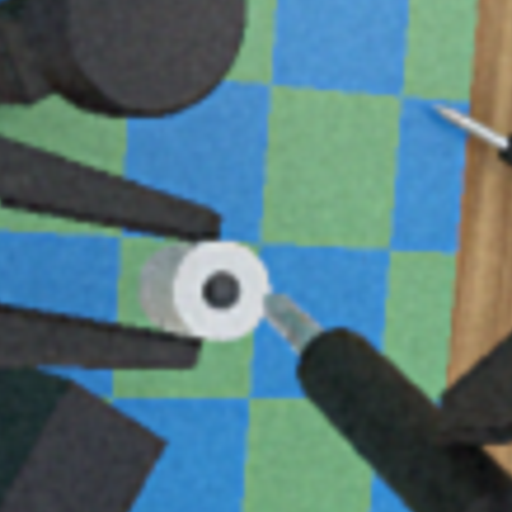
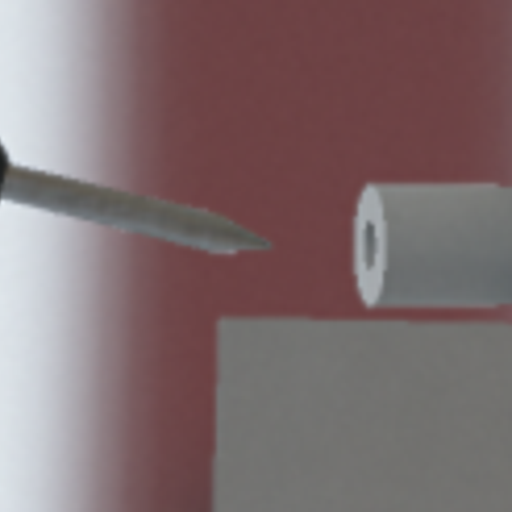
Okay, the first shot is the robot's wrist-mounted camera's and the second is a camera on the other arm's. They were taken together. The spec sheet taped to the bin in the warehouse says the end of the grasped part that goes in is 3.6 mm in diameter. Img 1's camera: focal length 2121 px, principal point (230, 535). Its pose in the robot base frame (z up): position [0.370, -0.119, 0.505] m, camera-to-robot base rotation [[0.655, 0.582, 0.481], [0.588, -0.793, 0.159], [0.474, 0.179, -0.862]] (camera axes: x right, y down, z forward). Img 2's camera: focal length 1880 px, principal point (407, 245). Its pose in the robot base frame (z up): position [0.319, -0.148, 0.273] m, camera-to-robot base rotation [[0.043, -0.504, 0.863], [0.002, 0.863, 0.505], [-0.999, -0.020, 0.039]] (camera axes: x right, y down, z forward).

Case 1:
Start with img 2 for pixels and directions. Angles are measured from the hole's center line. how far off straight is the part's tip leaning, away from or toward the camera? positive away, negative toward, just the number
-7°
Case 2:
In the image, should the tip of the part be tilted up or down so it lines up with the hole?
up
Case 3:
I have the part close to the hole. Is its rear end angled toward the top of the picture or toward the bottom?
Top
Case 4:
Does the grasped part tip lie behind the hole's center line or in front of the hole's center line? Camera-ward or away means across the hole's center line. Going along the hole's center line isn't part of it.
Behind
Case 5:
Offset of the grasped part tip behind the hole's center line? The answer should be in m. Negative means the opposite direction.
0.0034
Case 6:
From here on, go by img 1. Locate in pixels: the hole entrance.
(221, 290)
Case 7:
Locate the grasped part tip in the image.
(265, 295)
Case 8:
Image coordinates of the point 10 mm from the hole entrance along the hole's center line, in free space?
(237, 291)
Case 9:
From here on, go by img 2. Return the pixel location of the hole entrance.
(369, 245)
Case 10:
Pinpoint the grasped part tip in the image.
(271, 246)
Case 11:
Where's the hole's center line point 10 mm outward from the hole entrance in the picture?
(266, 245)
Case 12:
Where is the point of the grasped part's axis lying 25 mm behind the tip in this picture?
(13, 183)
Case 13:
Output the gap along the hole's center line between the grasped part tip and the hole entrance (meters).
0.0088 m
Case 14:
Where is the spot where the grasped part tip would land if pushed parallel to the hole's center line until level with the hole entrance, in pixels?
(360, 246)
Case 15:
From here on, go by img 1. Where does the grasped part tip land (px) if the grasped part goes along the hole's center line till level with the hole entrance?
(249, 294)
